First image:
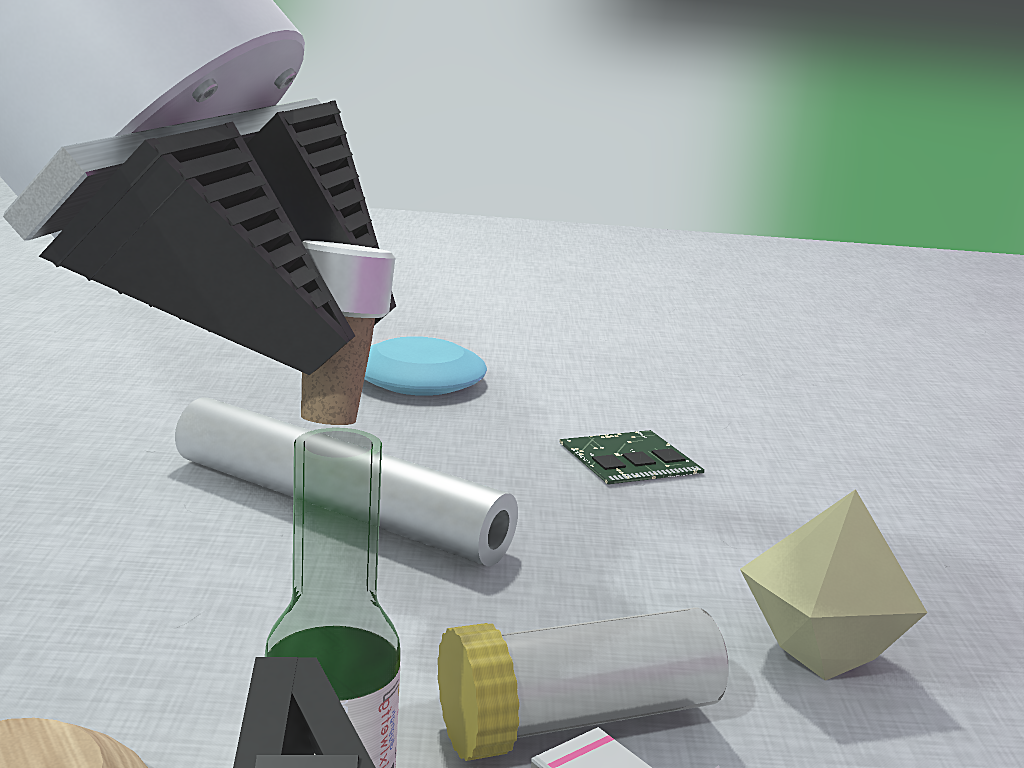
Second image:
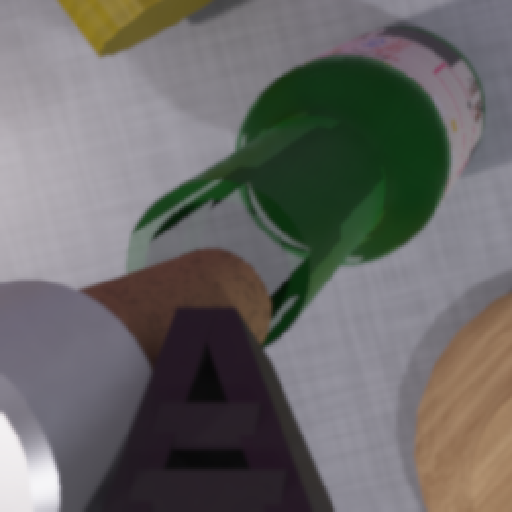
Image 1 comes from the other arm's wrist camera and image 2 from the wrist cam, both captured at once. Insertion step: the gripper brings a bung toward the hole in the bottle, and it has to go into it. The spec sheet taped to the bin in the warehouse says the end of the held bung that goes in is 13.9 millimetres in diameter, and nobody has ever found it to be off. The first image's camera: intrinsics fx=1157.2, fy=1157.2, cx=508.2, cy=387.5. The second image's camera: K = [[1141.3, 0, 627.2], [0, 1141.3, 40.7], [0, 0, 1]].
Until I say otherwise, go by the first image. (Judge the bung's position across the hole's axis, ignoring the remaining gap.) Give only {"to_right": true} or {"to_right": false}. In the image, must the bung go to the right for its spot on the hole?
{"to_right": true}
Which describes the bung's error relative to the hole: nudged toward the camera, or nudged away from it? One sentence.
It's nudged toward the camera.
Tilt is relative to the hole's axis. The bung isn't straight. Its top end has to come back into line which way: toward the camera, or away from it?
toward
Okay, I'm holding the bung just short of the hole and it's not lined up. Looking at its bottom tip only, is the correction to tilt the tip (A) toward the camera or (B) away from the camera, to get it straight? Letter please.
B
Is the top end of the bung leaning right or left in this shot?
Right.
